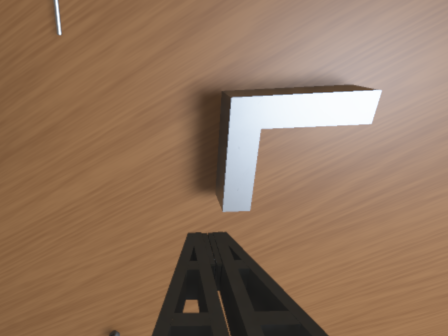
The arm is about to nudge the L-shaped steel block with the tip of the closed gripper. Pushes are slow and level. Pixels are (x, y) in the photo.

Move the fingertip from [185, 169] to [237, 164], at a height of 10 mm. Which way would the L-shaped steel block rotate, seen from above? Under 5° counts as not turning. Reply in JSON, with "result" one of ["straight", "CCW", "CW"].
{"result": "CCW"}

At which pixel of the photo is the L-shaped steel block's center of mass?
[267, 132]

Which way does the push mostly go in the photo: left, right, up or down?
right
